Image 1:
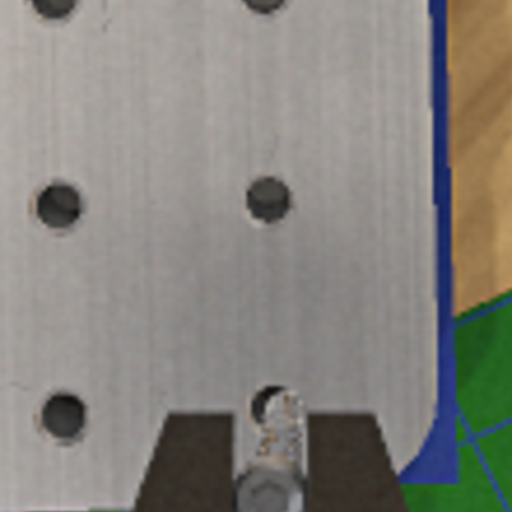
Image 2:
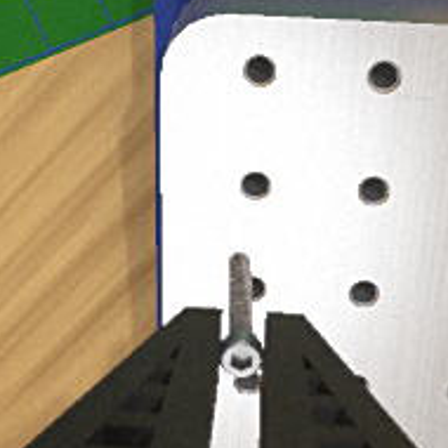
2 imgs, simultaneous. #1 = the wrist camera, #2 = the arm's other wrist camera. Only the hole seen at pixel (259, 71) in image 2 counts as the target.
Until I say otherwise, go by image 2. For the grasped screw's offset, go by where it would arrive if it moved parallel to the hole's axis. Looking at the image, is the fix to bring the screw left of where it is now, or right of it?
The fix is to bring it right.
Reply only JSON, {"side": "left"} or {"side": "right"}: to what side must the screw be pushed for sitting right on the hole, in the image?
{"side": "right"}
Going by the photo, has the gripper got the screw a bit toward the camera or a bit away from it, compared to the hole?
A bit away from the camera, 9.4 mm.
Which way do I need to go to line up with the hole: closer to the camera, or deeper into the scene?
Closer to the camera.
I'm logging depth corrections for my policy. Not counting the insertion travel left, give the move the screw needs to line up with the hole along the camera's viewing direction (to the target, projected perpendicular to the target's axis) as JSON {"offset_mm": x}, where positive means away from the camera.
{"offset_mm": -9.4}
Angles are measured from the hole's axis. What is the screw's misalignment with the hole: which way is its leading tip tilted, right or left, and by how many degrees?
Left, 3 degrees
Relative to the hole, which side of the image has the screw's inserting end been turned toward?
Left
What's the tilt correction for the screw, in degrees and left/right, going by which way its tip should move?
3° right
